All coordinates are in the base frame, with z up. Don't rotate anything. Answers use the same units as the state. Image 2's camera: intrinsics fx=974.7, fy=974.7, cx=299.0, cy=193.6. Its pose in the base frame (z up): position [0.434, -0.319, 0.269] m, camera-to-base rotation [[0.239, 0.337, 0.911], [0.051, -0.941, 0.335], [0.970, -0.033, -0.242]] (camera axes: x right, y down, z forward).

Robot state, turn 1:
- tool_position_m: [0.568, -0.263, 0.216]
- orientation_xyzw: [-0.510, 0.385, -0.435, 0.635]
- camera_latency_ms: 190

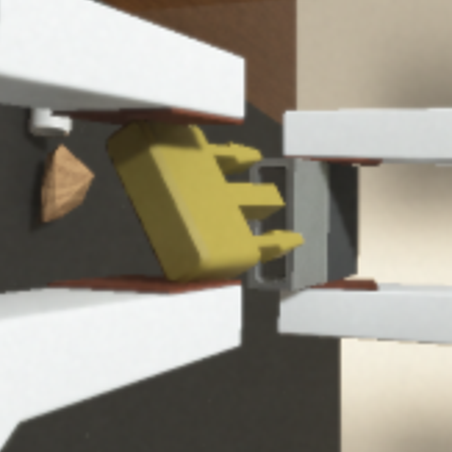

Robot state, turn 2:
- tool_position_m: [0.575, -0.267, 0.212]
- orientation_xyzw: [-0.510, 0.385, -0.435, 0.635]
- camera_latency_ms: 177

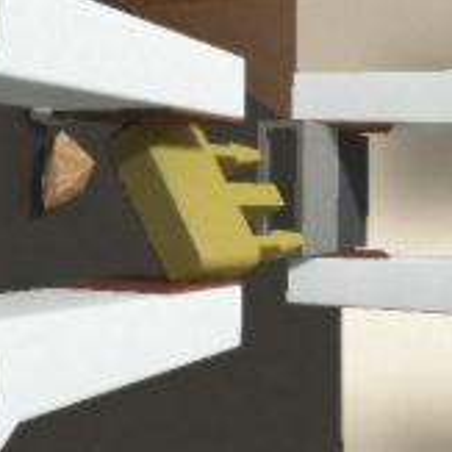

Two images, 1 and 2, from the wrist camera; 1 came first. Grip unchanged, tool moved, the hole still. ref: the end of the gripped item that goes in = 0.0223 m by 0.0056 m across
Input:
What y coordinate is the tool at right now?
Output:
-0.267
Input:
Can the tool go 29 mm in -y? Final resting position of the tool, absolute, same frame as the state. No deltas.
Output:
[0.575, -0.296, 0.212]
